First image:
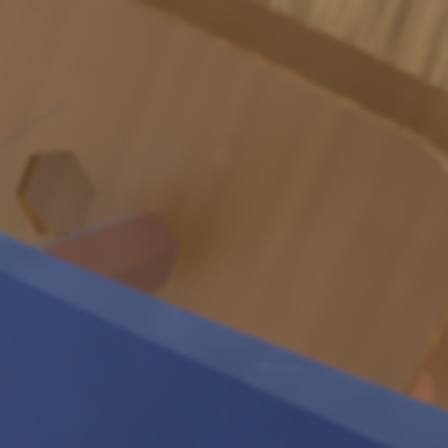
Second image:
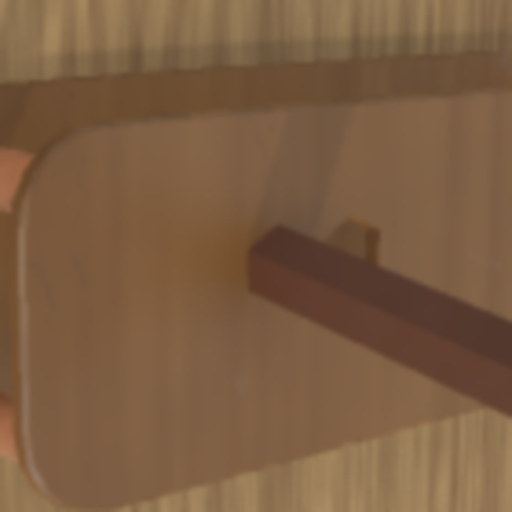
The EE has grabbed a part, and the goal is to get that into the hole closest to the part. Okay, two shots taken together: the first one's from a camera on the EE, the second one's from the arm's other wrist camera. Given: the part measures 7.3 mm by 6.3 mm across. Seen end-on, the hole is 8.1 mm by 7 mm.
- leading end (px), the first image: (140, 250)
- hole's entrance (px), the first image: (55, 193)
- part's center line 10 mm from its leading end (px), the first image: (109, 264)
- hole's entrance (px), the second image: (351, 257)
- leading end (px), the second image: (278, 264)
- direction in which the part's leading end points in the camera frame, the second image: [-0.60, -0.31, 0.74]
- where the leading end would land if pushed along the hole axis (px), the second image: (272, 262)
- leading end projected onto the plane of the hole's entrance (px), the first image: (144, 250)
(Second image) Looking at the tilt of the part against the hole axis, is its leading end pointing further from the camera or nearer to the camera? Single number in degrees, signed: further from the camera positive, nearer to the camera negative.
7
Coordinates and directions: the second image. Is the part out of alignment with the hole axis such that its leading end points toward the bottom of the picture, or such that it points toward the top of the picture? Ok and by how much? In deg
6° up
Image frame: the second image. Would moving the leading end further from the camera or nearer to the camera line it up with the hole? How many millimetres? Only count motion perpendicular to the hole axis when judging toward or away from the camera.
9.4 mm further
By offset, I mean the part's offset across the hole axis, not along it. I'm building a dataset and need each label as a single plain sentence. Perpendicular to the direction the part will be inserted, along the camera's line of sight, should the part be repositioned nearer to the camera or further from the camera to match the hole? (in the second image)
It should be repositioned further from the camera.
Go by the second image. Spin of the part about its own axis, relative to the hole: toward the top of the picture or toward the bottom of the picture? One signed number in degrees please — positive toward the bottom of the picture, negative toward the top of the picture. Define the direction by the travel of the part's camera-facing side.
5
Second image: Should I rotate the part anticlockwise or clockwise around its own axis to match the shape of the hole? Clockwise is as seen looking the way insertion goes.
clockwise
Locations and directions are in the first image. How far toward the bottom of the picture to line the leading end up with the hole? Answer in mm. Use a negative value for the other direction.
-6.3
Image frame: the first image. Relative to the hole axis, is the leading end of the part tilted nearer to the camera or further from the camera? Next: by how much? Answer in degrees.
9° further
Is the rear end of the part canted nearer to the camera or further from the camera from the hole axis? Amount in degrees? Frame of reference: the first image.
9° nearer
